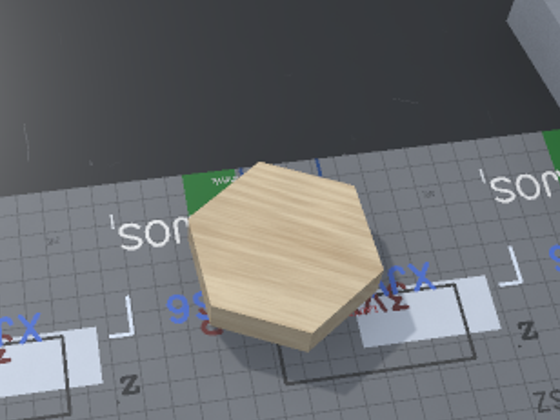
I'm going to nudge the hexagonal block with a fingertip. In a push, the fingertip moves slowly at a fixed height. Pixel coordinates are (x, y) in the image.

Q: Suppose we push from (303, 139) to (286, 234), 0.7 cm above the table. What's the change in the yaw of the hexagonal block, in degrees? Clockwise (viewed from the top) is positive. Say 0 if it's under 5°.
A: 0
